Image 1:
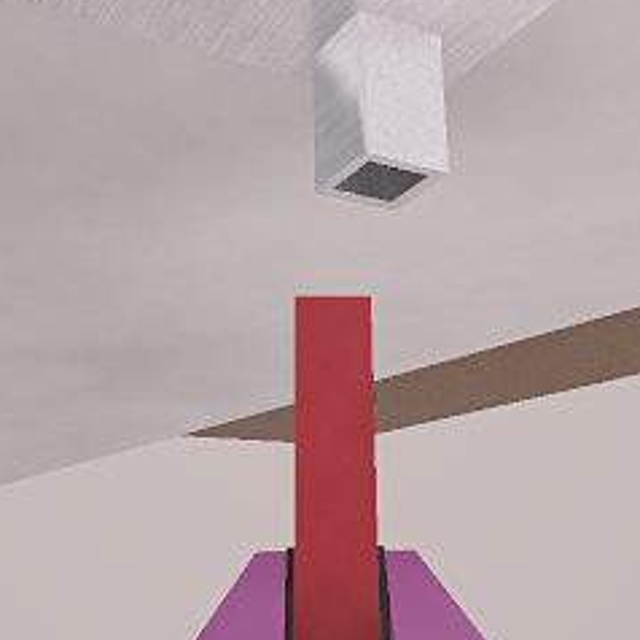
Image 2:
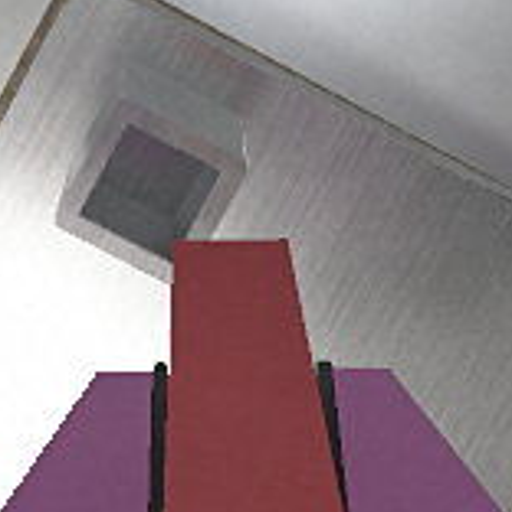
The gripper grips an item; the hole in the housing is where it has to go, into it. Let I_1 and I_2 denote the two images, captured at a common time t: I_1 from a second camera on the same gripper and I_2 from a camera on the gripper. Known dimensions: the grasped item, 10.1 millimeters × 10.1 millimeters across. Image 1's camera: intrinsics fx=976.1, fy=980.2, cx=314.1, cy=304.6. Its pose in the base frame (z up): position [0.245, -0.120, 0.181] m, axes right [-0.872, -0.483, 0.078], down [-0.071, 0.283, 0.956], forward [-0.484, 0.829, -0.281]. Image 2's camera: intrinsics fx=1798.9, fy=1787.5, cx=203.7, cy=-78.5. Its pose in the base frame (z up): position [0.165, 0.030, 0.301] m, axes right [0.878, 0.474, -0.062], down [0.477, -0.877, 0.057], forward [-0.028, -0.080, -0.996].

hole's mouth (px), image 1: [380, 183]
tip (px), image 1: [331, 307]
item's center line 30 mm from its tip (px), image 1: [335, 532]
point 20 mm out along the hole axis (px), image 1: [385, 312]
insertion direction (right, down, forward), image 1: [-0.01, -0.95, 0.32]
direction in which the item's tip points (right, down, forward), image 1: [-0.01, -0.95, 0.31]
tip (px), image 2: [230, 294]
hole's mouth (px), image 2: [150, 194]
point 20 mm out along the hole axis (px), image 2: [144, 248]
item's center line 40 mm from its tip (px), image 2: [244, 472]
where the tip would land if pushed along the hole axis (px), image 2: [227, 233]
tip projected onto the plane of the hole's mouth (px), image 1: [329, 171]
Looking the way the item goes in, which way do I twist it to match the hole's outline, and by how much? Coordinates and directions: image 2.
Clockwise, 29°
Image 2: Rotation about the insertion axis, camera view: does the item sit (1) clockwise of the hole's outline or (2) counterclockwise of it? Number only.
2
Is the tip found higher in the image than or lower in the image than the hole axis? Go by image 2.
lower
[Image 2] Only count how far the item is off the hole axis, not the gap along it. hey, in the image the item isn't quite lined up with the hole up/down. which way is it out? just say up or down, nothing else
down
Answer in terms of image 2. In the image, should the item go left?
Yes
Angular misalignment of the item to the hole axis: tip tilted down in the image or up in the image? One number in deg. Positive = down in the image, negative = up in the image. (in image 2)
0
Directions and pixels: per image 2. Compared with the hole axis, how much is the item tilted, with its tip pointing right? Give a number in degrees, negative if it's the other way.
0
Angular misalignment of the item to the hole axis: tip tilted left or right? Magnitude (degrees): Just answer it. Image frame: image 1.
0°
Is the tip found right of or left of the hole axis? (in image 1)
left
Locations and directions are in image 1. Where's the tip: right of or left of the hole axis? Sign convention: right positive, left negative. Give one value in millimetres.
-7.4
